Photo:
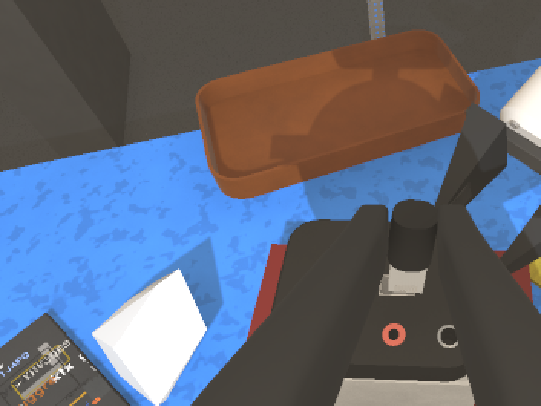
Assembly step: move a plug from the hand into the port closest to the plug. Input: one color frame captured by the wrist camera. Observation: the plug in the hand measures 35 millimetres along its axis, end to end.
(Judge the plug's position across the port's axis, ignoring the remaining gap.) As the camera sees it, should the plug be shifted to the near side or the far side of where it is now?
the far side

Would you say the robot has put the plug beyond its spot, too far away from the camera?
No

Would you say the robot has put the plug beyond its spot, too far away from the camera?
No

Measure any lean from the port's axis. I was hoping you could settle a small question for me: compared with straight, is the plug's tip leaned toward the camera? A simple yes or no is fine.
Yes

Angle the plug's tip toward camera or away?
away

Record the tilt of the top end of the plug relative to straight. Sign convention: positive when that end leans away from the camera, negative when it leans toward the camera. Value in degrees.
9°

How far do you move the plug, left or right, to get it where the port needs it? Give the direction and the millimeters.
2.9 mm left

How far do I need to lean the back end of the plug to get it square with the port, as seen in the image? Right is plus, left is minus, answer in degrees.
-7°

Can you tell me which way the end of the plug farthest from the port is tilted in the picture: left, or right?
Right
